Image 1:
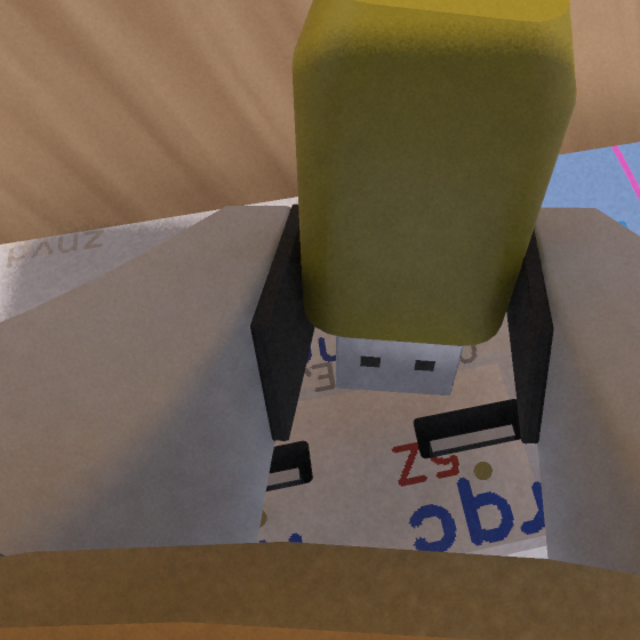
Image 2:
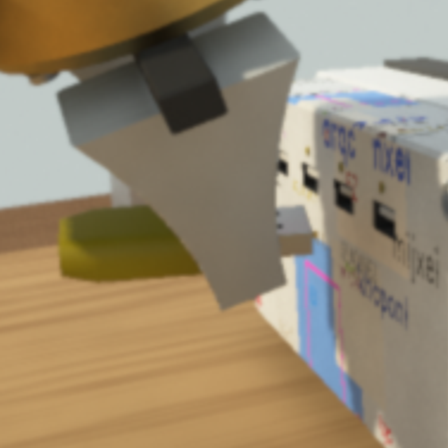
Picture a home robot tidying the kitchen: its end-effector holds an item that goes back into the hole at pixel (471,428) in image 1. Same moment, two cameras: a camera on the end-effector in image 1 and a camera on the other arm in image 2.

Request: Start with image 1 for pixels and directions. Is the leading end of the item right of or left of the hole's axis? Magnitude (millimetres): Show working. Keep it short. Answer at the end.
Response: Tip at (394, 374), hole at (471, 428)
Gap along the axis ≈ 8.6 mm
Pushed straight in, it lands at (397, 411)
Its miss has a component of 73.2 px left
Scale that way ≈ 8.74 px/mm
Offset = 73.2 / 8.74 = 8.4 mm
=> left, 8.4 mm
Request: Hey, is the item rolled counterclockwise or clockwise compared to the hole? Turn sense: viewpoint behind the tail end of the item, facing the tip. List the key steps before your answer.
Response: Across its tip, its midline runs from (337, 370) to (450, 378)
Matched to the hole, that would run from (337, 381) to (449, 367)
So it's rolled about 13° clockwise
=> clockwise
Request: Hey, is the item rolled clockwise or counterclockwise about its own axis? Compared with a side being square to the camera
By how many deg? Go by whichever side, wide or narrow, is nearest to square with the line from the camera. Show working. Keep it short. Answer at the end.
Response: Across its tip, its midline runs from (337, 370) to (450, 378)
Square to the camera, that would run from (337, 366) to (450, 382)
So it's rolled about 4° counterclockwise
=> counterclockwise, 4°
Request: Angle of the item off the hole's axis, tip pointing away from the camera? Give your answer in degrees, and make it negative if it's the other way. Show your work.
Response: If it were straight, the item would be seen about 30° from end-on
It's seen about 32° from end-on
Its tail end leans 32 - 30 = 2° away from the camera, so its tip points towards the camera
=> -2
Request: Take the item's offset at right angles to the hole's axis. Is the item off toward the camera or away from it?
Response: away
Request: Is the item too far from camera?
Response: Yes
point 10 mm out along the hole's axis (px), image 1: (475, 384)
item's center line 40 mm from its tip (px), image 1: (442, 28)
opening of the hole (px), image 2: (343, 197)
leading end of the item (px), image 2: (308, 229)
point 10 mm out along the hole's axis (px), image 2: (289, 201)
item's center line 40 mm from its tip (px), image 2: (78, 246)
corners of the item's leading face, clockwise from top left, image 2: (304, 204), (313, 231), (313, 255), (304, 227)
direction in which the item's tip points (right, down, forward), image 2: [1.00, -0.07, 0.06]
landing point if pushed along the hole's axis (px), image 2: (356, 225)
